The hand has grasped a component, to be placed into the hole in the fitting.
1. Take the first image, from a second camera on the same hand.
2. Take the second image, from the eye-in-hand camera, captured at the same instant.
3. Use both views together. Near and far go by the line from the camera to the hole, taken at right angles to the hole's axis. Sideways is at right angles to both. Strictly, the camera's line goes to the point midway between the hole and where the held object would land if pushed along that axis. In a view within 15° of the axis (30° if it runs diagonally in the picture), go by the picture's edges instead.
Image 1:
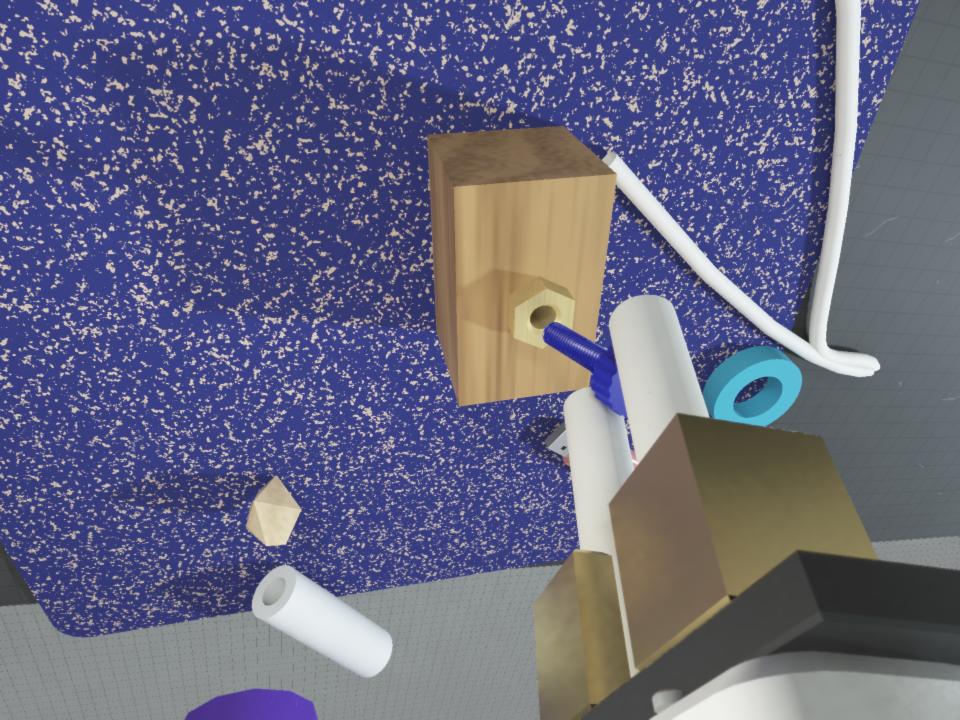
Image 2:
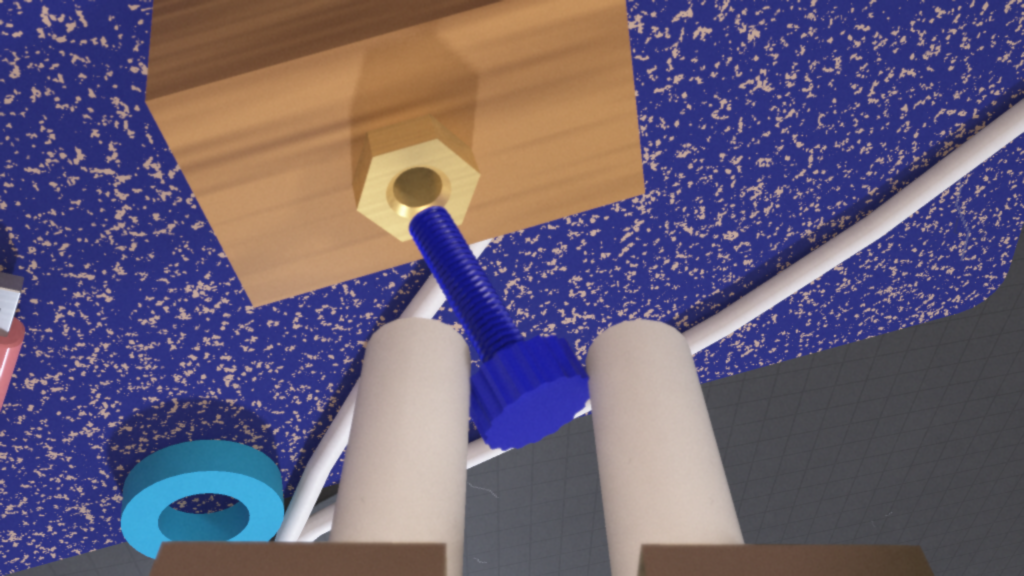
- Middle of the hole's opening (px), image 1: (544, 319)
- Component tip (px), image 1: (552, 333)
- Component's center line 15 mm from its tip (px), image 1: (588, 354)
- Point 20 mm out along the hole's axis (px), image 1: (571, 366)
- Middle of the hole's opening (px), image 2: (418, 192)
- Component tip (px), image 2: (427, 220)
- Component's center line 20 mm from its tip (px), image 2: (494, 335)
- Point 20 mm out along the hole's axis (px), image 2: (444, 289)
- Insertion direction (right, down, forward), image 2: [-0.23, -0.66, 0.71]
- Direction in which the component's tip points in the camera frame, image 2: [-0.45, -0.74, 0.50]
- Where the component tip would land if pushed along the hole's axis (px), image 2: (420, 192)
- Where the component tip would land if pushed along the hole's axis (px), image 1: (544, 319)
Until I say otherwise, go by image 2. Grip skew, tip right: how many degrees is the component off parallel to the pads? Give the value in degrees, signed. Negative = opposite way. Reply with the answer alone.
-27
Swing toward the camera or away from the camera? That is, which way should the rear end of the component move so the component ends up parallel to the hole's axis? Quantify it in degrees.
Toward, 14°
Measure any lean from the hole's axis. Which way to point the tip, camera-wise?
Away from the camera.
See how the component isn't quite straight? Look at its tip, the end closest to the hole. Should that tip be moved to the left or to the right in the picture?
Right
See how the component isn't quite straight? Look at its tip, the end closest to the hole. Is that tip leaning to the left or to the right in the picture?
Left
